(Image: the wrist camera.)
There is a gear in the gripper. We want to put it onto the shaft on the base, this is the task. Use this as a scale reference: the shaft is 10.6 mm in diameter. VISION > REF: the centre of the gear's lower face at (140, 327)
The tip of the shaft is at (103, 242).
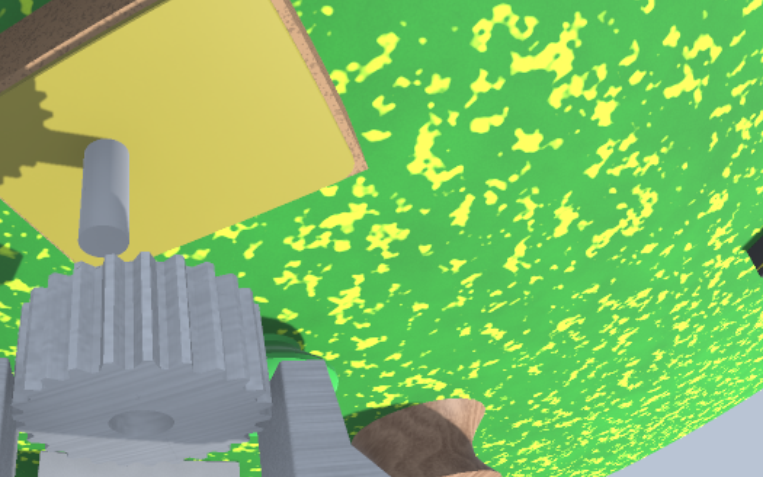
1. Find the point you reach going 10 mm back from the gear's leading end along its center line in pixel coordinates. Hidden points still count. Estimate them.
(140, 375)
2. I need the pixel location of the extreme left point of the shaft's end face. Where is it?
(78, 241)
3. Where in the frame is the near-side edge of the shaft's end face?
(103, 225)
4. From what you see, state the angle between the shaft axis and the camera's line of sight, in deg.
51
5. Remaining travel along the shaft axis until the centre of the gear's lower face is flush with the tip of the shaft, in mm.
22.1 mm
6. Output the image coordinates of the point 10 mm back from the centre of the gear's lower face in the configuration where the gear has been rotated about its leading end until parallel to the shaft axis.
(140, 376)
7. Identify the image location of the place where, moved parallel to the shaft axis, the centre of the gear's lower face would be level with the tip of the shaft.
(139, 233)
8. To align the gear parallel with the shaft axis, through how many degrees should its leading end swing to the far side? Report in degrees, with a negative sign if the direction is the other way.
0
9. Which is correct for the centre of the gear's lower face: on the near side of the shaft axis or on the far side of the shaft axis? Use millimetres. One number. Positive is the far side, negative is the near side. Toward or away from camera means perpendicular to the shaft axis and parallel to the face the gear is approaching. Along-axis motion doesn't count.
-2.8
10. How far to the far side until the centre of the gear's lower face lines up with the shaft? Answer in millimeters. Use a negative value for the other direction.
2.8
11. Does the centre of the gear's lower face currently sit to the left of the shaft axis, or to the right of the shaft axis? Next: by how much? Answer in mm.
7.3 mm right
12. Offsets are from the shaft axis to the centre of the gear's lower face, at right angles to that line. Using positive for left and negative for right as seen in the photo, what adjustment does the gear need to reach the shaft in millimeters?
+7.3 mm
